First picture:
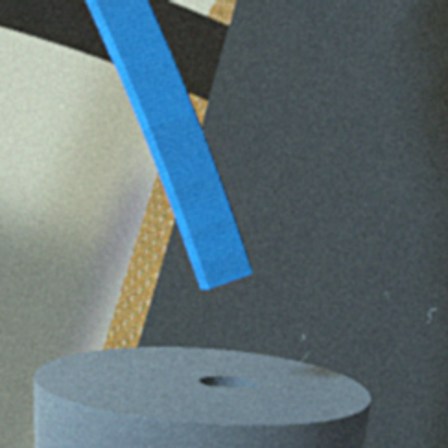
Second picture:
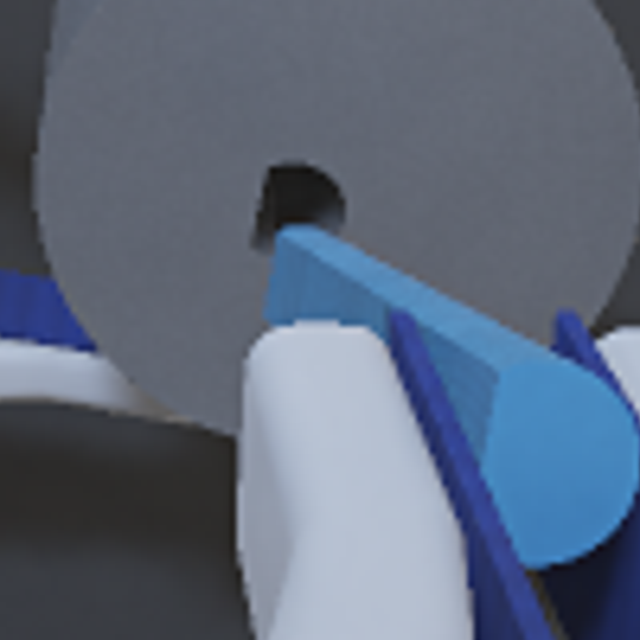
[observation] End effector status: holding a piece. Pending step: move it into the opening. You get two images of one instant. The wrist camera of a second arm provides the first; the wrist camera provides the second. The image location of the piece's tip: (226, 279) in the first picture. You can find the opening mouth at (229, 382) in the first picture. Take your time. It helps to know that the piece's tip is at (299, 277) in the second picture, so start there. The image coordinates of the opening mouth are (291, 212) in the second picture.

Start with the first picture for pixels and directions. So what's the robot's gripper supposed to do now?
Tilt the piece's back end 20.5 degrees right and 7.0 degrees to the far side, pivoting on its tip. Shift the piece 1.1 mm right and 0.7 mm to the far side. Then slide it straight in.

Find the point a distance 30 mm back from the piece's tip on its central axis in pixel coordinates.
(145, 64)

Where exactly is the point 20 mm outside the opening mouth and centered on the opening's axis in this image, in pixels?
(236, 234)

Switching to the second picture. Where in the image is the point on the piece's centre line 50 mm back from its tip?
(403, 357)

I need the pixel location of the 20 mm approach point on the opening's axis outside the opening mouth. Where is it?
(306, 332)

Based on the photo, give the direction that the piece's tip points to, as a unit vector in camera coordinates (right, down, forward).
[0.00, -0.08, 1.00]

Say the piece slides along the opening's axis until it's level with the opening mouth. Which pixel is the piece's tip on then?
(289, 197)

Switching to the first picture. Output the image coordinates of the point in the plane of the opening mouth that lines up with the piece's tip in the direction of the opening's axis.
(221, 383)

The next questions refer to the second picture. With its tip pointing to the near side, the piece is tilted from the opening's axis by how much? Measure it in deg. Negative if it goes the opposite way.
-20.9
